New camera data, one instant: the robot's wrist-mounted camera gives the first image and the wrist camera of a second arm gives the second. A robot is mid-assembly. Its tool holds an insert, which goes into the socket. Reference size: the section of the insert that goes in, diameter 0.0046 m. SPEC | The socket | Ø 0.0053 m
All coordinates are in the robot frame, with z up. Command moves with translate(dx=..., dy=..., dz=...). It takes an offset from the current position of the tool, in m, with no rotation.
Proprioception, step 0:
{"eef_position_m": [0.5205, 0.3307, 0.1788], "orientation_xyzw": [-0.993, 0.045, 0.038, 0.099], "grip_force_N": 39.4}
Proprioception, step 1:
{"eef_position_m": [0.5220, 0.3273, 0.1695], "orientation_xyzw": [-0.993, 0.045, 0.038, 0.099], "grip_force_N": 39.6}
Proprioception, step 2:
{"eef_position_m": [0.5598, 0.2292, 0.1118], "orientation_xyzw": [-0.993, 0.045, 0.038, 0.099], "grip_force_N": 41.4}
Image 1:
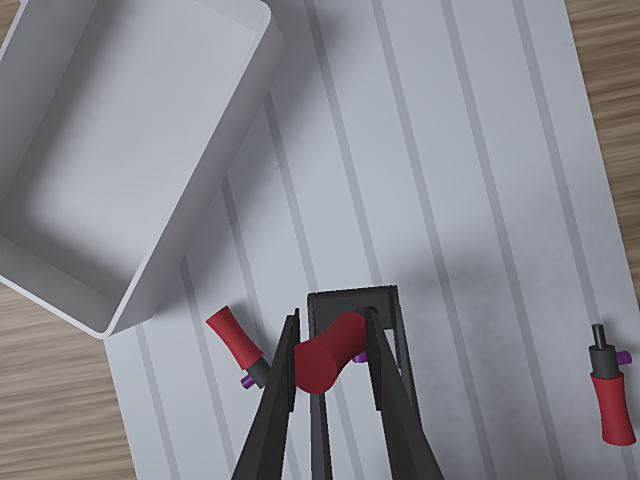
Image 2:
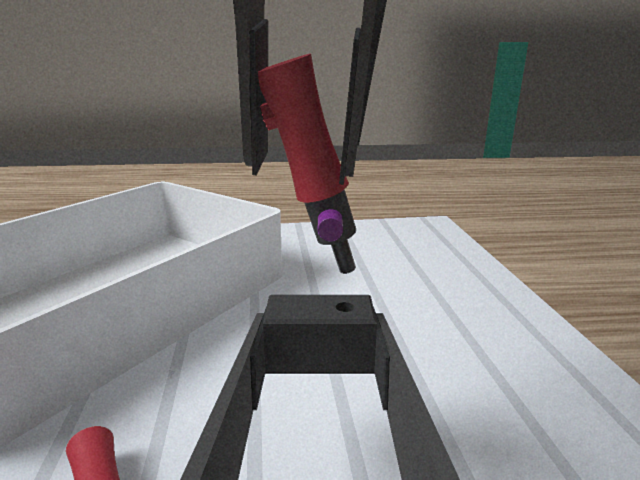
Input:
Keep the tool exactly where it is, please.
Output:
translate(dx=0.0000, dy=0.0000, dz=0.0000)

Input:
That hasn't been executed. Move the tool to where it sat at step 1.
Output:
translate(dx=-0.0378, dy=0.0981, dz=0.0577)
